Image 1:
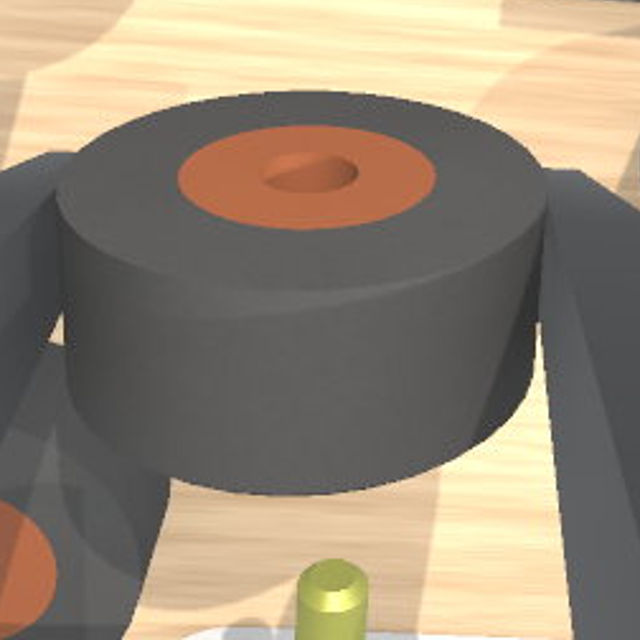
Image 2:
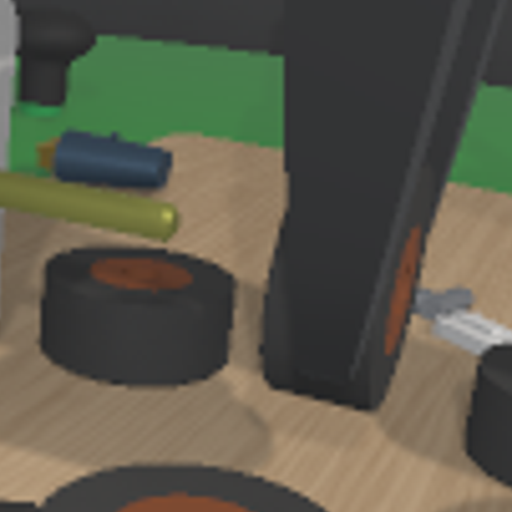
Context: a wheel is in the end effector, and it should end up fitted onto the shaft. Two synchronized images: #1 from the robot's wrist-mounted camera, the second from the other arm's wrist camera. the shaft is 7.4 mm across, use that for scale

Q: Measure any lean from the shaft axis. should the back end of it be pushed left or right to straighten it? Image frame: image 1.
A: right
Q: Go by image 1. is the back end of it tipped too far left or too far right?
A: left
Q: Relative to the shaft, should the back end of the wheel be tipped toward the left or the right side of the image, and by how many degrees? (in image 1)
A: Toward the right side, 2 degrees
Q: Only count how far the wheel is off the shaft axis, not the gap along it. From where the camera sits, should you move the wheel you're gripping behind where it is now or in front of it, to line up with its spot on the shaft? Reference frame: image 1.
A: In front
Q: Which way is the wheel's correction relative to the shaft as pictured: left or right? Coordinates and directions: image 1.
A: Right
